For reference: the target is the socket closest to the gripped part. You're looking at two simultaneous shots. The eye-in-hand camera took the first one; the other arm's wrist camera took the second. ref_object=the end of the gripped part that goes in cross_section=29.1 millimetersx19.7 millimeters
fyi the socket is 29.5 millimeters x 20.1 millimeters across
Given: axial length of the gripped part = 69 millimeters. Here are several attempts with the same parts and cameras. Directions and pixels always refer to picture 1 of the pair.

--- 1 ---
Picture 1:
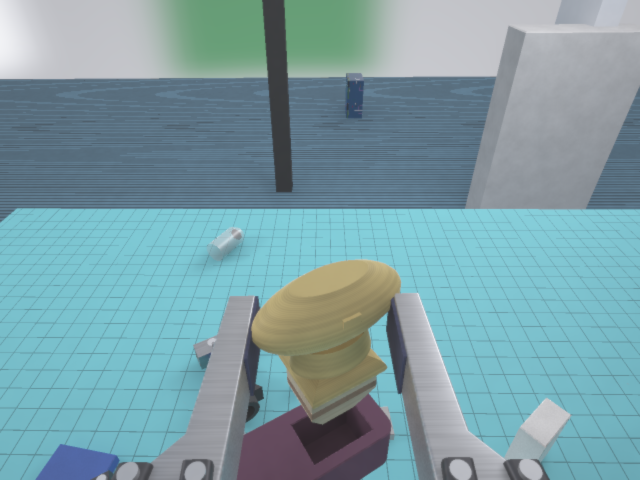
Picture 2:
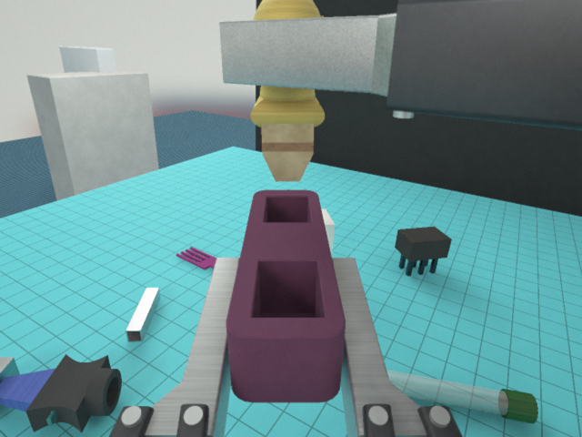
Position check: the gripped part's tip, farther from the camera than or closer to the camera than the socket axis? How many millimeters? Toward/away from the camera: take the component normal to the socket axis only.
0.0 mm
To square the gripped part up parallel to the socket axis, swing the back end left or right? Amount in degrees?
0 degrees
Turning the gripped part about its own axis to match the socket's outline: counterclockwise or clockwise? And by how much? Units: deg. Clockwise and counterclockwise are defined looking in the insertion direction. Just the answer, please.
0 degrees
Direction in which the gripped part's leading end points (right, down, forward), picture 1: [0.03, 0.83, 0.55]

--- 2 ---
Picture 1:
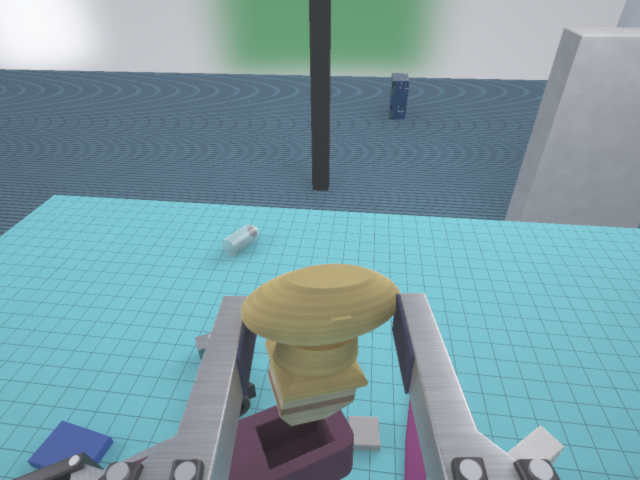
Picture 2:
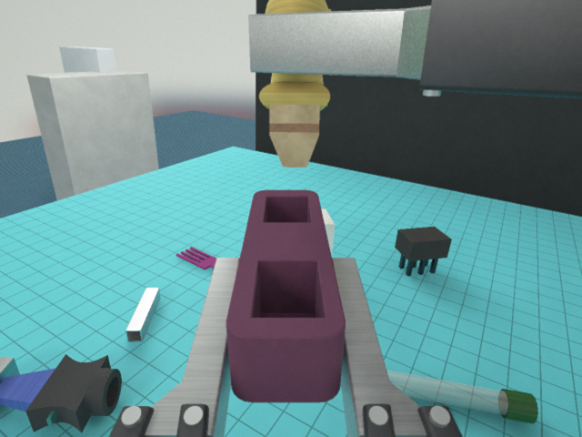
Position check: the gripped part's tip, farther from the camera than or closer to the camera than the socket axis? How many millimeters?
2.1 mm closer
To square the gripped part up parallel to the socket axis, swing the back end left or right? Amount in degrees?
9 degrees left
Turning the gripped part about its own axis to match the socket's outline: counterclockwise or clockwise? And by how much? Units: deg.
5 degrees counterclockwise
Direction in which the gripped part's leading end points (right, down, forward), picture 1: [-0.13, 0.86, 0.50]

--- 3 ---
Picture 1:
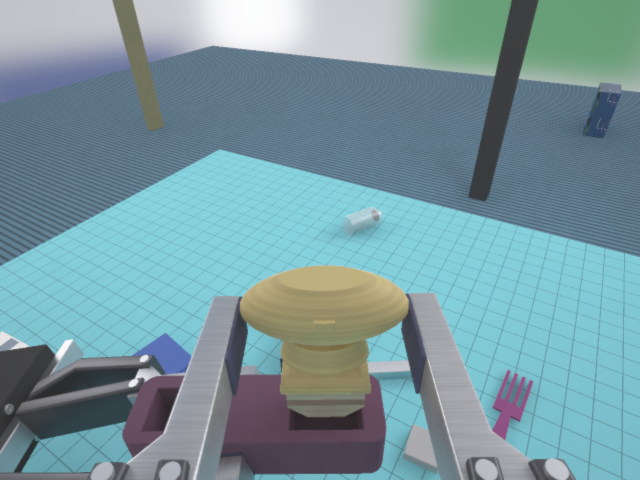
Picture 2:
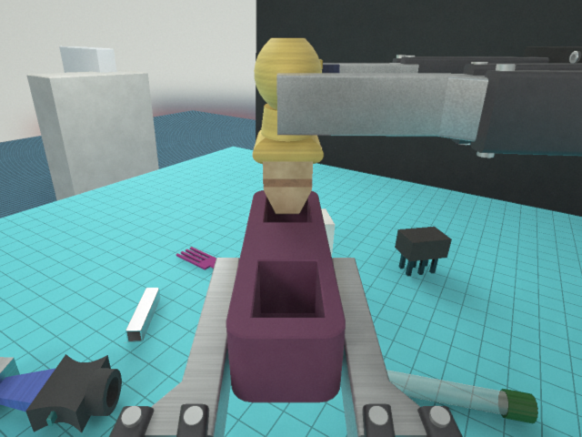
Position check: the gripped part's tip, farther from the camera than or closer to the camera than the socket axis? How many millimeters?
0.0 mm
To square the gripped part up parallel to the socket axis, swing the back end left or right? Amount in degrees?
0 degrees
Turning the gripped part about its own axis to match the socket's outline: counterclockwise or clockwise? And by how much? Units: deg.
0 degrees
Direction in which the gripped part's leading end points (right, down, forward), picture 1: [0.03, 0.83, 0.56]

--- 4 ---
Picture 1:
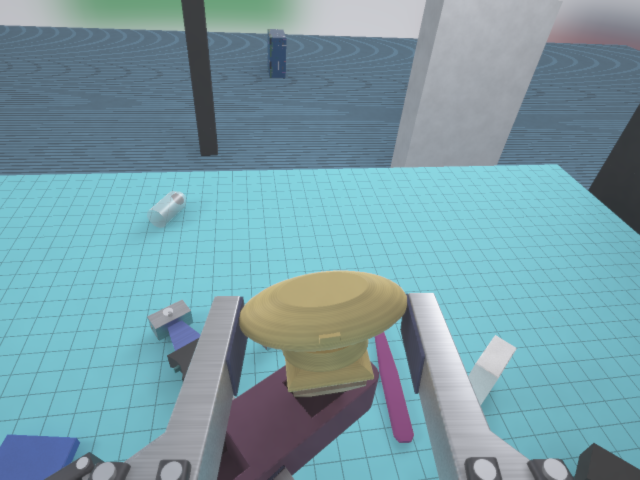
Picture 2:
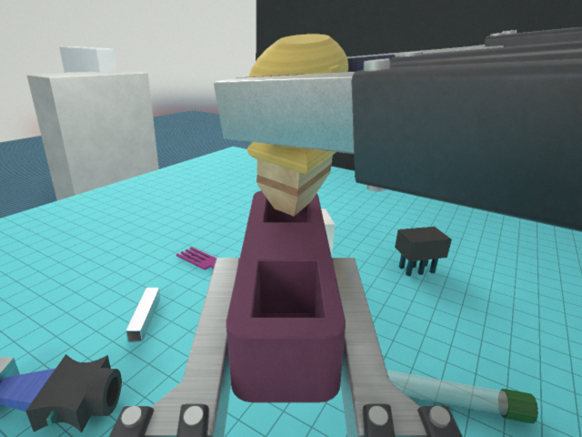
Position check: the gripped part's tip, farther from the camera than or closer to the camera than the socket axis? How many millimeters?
1.8 mm closer
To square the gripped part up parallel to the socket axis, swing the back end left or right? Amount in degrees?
4 degrees right
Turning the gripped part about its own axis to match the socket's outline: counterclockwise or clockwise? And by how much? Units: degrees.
32 degrees counterclockwise
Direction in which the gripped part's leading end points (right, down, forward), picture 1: [0.04, 0.69, 0.73]
